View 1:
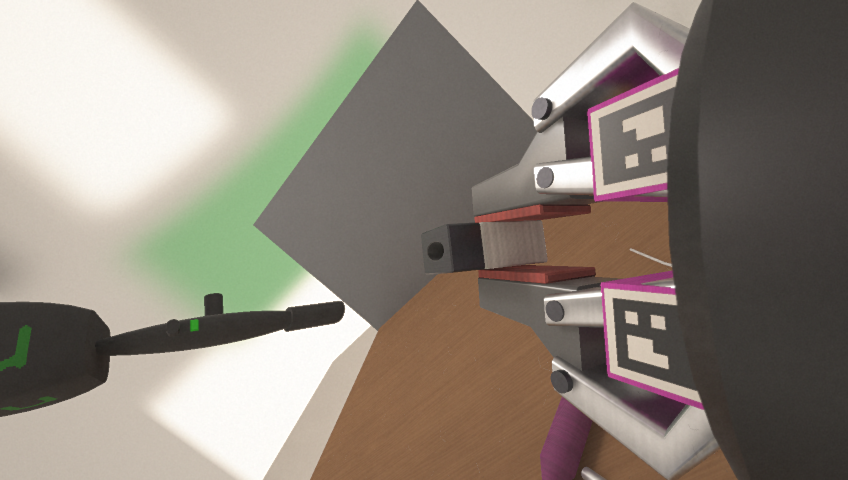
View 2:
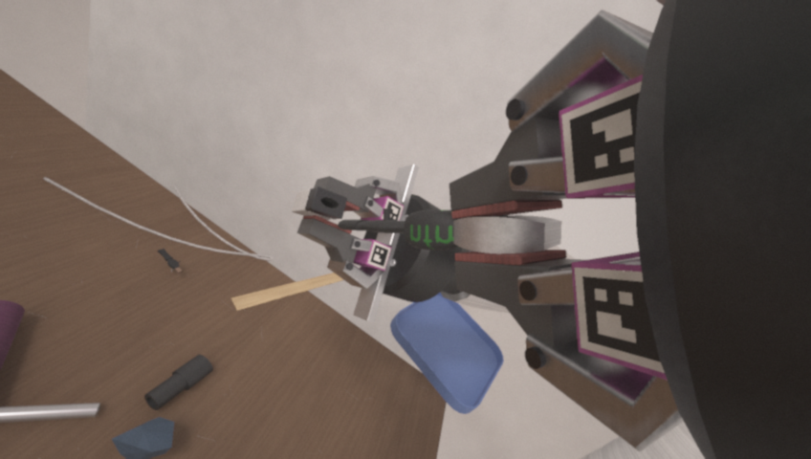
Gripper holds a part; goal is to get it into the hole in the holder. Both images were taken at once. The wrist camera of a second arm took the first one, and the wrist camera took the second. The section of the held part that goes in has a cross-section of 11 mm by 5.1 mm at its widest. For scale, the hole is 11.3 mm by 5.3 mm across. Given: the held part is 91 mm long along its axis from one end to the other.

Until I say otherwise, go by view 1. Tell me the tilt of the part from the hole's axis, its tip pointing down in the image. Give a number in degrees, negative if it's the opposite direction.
1
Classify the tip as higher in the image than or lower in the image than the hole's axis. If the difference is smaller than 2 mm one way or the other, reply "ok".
Lower
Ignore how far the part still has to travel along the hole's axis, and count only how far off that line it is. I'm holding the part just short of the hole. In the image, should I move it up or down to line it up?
up
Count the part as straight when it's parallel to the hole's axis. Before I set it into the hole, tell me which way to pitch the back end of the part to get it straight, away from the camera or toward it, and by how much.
Away from the camera by 13°
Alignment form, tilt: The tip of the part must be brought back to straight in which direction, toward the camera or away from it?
The tip must be brought back 13° toward the camera.
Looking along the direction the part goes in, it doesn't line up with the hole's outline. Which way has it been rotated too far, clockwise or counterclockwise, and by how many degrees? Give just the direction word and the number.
counterclockwise 19
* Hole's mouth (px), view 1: [434, 251]
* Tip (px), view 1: [338, 312]
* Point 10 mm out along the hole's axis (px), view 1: [402, 253]
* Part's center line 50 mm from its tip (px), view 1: [36, 357]
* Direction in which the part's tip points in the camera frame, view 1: [0.81, -0.02, 0.58]
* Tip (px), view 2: [346, 224]
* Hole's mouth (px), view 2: [330, 203]
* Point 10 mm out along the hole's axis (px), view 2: [338, 201]
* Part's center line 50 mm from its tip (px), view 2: [434, 228]
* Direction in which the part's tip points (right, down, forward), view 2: [-0.78, -0.04, 0.63]
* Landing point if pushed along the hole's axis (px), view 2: [322, 225]
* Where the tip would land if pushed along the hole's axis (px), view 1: [438, 297]
